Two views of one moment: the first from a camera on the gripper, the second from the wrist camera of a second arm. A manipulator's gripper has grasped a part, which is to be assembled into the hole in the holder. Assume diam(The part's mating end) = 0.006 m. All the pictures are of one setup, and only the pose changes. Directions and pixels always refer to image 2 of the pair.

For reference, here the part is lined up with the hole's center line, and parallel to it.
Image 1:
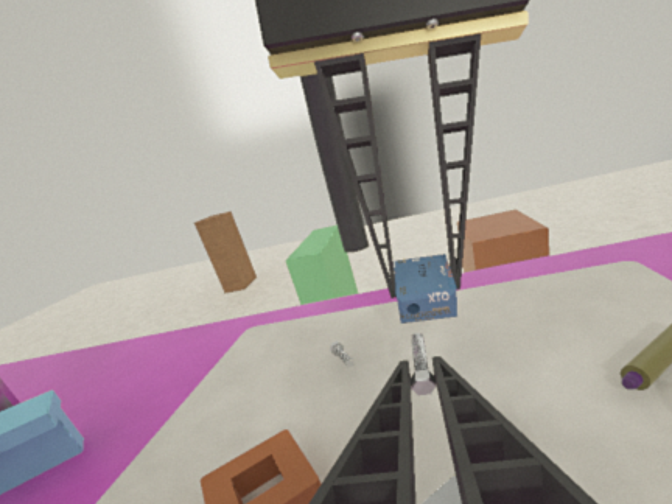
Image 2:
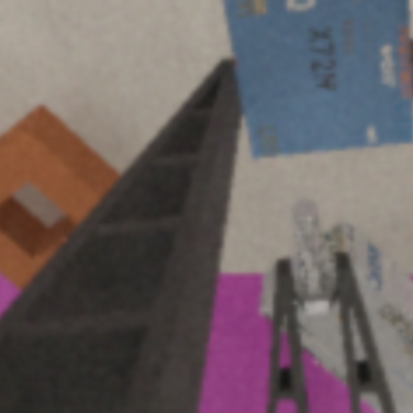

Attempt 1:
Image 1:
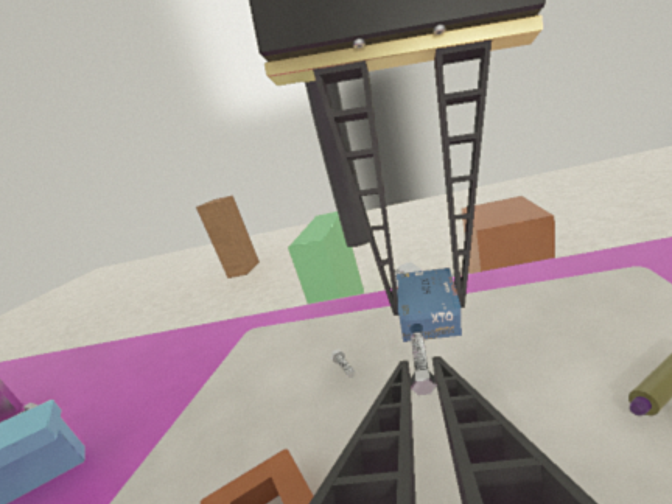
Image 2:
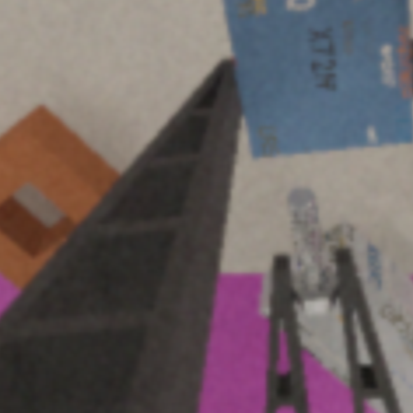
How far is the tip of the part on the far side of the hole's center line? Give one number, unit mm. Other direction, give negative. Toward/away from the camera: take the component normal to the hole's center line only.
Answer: -5.5
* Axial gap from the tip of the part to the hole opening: 12.2 mm

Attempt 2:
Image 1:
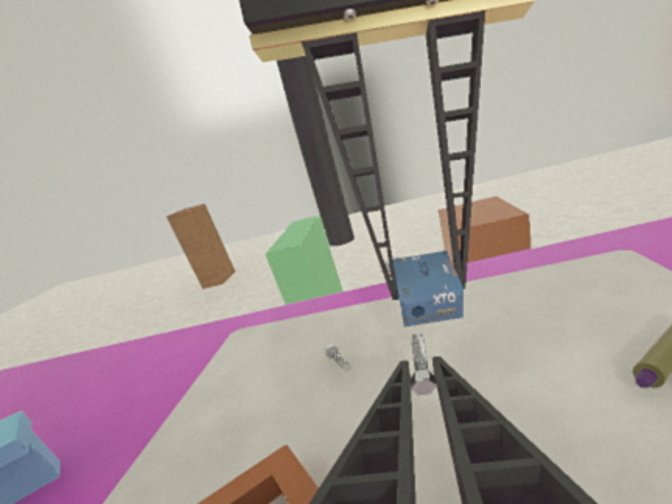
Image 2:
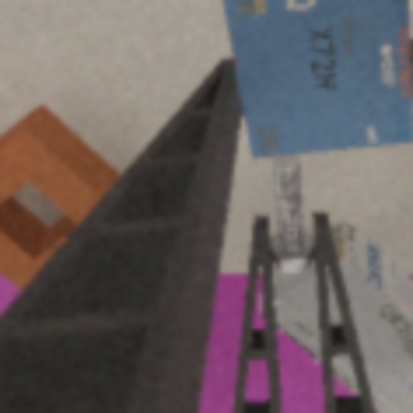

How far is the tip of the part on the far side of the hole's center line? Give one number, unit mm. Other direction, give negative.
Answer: 5.1
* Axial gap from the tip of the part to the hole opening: 12.5 mm
